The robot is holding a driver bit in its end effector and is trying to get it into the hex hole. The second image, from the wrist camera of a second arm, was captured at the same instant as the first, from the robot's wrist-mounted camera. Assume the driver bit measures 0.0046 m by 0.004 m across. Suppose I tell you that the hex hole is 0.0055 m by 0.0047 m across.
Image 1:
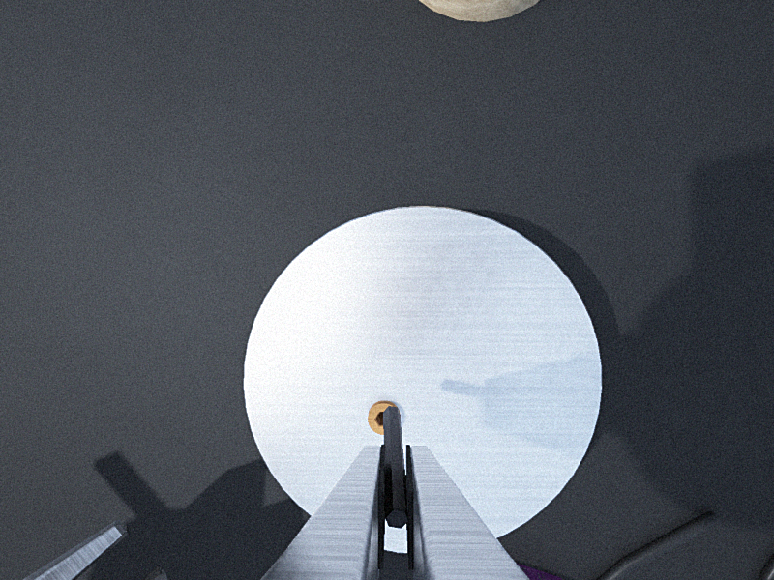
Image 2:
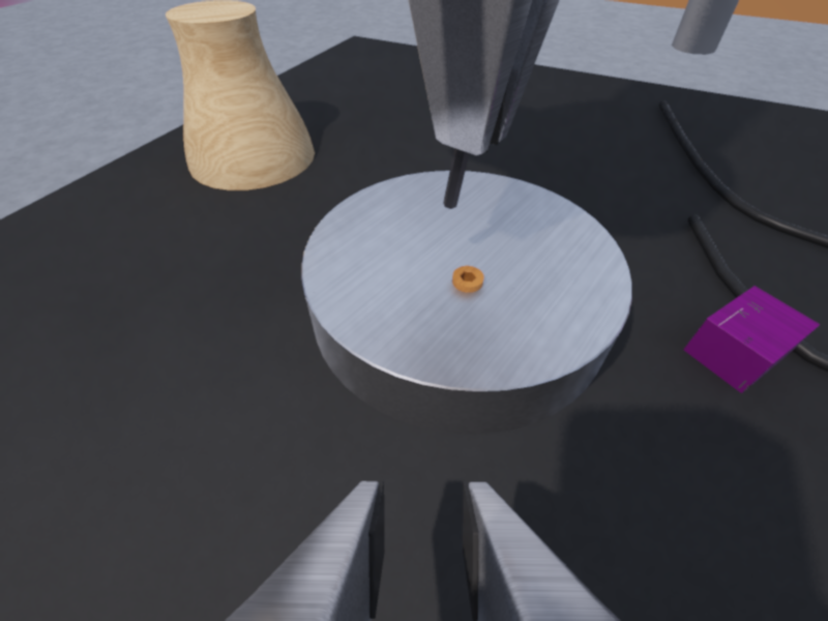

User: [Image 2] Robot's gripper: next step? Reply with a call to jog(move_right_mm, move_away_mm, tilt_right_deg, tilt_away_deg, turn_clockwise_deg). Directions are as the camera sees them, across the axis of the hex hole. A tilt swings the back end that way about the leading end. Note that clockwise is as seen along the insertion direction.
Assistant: jog(8.5, -8.1, -7, 2, -12)
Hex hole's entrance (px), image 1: (383, 419)
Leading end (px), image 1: (391, 412)
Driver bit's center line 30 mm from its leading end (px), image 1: (395, 495)
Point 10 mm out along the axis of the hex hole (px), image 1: (382, 433)
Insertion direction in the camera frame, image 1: [0.02, -0.10, 1.00]
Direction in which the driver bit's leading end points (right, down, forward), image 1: [-0.02, -0.21, 0.98]
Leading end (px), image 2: (449, 205)
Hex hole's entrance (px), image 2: (468, 276)
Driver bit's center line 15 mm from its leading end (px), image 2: (459, 162)
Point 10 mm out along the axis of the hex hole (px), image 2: (471, 253)
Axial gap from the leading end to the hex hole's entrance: 21.6 mm
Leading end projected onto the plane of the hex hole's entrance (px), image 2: (445, 258)
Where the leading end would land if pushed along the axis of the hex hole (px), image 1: (392, 385)
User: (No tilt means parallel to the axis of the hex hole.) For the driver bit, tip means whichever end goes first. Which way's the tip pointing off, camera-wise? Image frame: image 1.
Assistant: Toward the camera.
